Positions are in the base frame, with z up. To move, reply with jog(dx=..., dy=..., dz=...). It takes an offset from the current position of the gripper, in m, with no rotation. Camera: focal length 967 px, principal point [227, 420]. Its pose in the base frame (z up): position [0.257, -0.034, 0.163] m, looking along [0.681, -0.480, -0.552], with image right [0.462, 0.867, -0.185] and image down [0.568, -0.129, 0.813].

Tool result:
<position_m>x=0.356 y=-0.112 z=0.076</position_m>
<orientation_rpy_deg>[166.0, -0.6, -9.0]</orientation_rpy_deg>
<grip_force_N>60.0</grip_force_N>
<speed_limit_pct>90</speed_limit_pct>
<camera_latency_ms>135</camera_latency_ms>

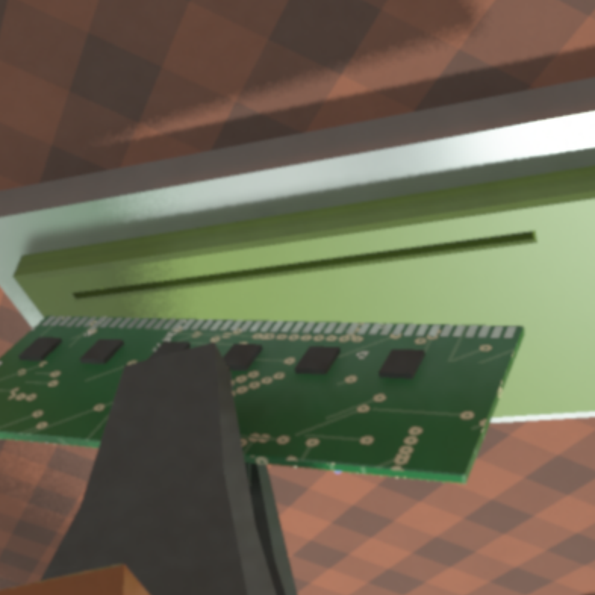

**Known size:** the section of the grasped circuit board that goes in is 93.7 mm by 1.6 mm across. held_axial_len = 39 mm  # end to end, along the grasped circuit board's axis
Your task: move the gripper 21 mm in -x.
jog(dx=-0.021, dy=0.000, dz=0.000)
